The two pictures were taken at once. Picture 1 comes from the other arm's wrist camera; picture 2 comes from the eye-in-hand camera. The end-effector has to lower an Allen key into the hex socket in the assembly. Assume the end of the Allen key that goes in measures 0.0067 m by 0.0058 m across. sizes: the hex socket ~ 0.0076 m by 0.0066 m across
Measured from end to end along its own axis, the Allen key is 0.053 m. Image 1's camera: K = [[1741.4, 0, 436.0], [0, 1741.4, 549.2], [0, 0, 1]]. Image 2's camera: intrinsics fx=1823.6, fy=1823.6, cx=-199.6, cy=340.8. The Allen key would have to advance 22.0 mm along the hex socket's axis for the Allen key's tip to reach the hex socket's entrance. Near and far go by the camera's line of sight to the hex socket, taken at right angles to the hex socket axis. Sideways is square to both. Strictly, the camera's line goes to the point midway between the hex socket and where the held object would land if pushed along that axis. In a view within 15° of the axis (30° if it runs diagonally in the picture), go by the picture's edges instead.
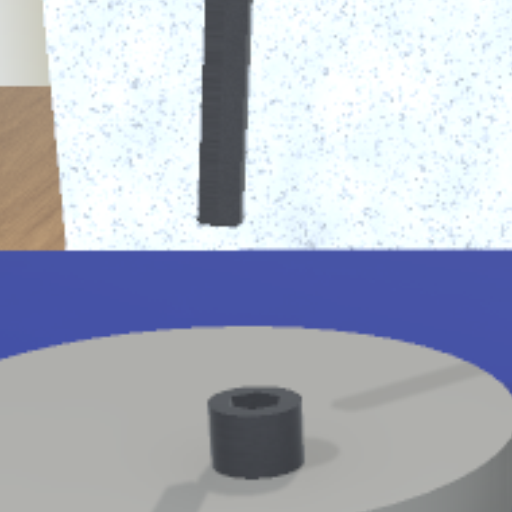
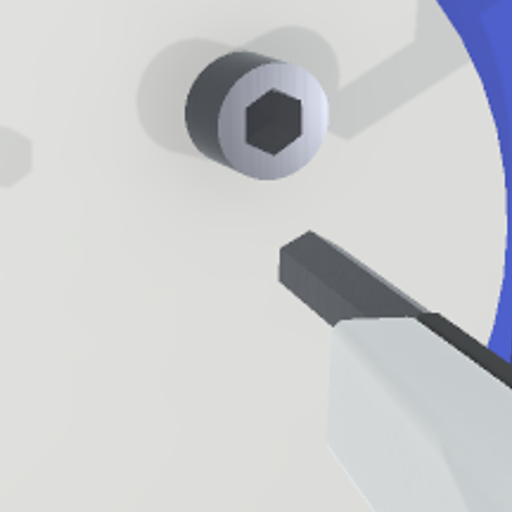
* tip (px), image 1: (220, 224)
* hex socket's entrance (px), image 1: (254, 400)
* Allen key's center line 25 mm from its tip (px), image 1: (227, 36)
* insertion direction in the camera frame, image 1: [0.01, 0.92, 0.40]
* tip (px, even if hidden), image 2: (306, 262)
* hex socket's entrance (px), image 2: (273, 121)
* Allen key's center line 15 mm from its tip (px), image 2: (359, 303)
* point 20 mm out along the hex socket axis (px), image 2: (363, 156)
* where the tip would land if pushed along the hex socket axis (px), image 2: (215, 214)
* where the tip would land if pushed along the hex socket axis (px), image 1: (229, 377)
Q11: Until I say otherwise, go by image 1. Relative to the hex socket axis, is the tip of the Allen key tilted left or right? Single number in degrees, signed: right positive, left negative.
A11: -6
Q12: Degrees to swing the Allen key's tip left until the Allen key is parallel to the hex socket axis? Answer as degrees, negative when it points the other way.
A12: -6
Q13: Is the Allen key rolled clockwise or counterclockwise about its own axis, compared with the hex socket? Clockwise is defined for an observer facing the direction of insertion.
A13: clockwise
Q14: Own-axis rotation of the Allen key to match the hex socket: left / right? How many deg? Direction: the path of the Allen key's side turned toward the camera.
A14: right, 4°
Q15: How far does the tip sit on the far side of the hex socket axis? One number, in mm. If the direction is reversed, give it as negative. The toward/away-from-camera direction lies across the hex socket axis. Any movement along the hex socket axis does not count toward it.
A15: 11.2
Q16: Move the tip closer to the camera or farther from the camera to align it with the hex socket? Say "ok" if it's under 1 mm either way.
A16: closer
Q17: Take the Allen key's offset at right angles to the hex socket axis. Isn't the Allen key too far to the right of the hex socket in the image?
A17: No
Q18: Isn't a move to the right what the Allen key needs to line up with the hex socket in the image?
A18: Yes
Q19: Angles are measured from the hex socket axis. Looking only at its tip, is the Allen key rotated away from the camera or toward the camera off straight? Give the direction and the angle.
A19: Toward the camera, 6°
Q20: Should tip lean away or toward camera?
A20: away
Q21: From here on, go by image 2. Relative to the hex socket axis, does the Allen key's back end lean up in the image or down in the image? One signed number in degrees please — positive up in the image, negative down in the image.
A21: -4
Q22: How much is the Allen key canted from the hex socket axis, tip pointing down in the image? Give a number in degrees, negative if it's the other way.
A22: -4
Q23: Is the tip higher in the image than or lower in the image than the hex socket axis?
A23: lower
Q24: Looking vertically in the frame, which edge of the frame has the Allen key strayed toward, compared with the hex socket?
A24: The bottom edge
